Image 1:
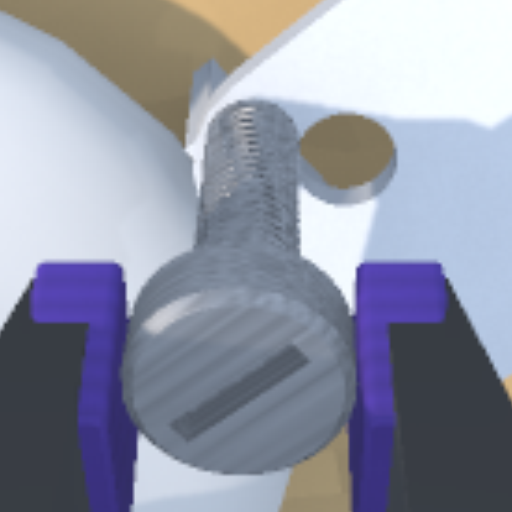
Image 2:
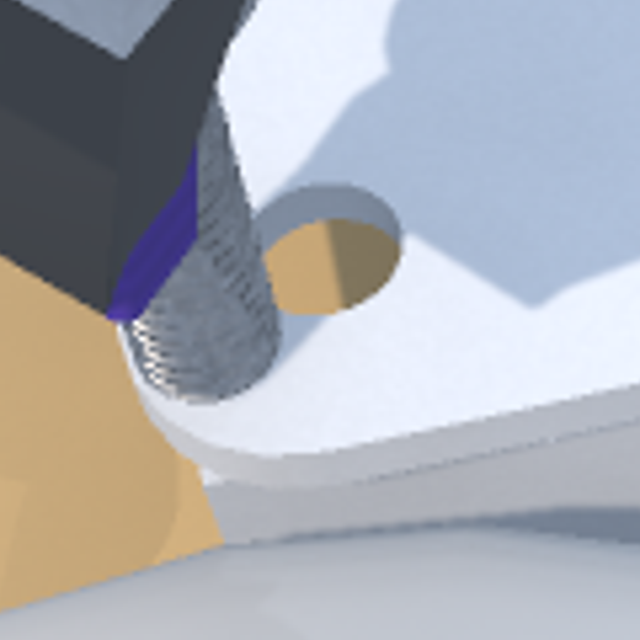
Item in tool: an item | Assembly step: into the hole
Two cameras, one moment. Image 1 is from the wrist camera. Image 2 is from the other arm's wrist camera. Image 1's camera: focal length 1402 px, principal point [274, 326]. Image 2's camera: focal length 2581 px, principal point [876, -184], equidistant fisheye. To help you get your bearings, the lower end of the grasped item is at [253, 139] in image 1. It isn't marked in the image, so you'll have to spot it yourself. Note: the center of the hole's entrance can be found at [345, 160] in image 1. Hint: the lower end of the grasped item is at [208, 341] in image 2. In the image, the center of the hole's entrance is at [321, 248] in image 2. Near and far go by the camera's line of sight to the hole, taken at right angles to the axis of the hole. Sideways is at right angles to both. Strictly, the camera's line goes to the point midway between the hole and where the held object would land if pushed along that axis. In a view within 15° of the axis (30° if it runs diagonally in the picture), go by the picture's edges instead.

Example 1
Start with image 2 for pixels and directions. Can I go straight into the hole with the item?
No. Move the item 9 mm to the right and 5 mm away from the viewer. Then slide it straight in.
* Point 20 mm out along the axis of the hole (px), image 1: [354, 256]
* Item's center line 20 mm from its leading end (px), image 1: [247, 240]
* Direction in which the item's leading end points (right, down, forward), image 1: [0.01, -0.58, 0.82]
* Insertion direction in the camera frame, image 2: [0.00, 0.72, 0.69]
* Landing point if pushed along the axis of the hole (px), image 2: [209, 344]
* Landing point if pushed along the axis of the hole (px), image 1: [253, 138]
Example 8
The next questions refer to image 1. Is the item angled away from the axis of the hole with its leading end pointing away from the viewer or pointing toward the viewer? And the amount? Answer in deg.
1.7 deg toward
